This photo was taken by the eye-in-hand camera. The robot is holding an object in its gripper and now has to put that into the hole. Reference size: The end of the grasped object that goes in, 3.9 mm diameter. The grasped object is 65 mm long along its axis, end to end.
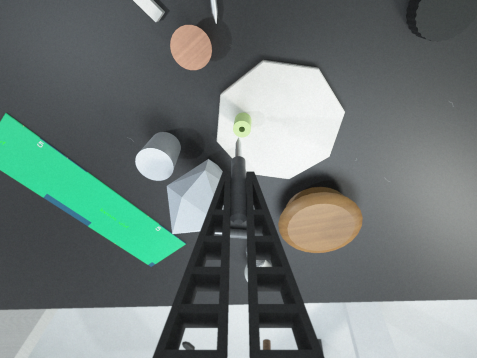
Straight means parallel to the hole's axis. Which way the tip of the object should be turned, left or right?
It should be turned to the right.

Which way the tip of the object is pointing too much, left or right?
It points too much to the left.

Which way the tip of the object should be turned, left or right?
It should be turned to the right.

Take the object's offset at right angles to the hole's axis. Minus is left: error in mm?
-1.5 mm

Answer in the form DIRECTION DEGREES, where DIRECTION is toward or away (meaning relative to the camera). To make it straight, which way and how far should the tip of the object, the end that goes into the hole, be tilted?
away 12
